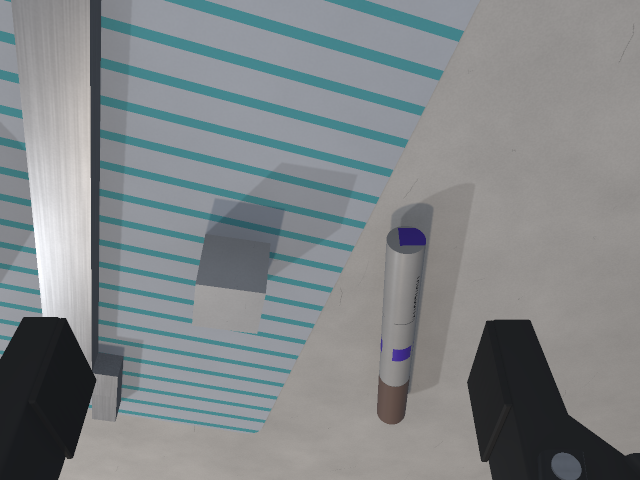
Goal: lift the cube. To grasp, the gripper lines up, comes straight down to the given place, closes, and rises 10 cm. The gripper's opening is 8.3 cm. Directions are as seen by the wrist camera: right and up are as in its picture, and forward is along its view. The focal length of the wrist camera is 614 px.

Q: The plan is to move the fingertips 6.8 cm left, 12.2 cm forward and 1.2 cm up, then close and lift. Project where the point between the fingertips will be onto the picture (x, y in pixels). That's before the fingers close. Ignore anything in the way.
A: (133, 268)

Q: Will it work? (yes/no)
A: no

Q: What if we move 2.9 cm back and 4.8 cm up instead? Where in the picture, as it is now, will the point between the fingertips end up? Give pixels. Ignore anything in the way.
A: (266, 91)

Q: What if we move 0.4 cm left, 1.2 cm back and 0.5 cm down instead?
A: (255, 388)

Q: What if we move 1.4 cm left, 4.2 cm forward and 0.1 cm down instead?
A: (238, 327)
